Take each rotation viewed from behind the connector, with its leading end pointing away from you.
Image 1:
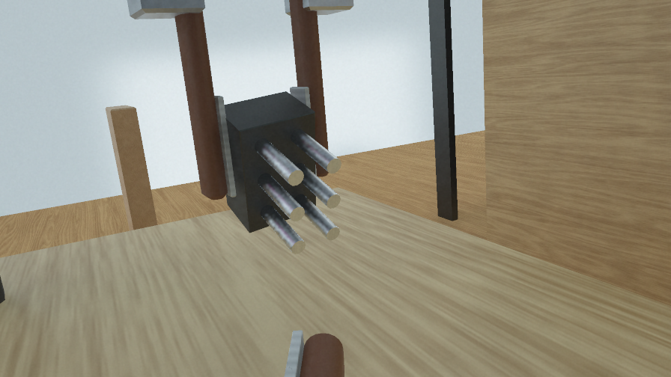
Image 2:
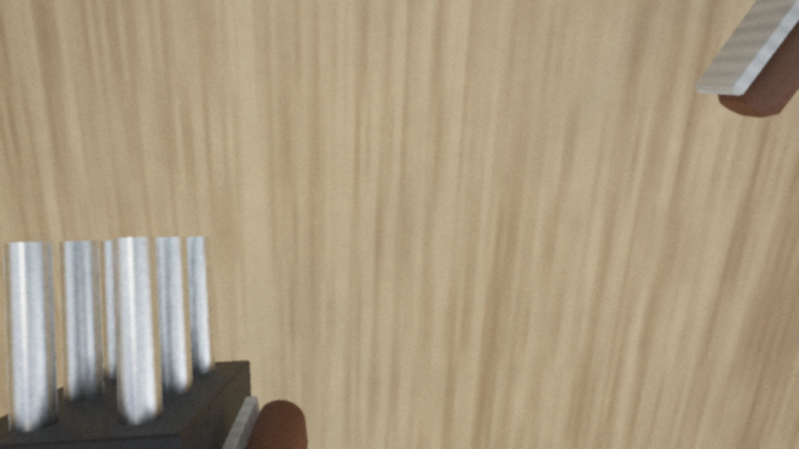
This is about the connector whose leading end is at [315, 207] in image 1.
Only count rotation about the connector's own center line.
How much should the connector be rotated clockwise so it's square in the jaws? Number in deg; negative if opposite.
-6
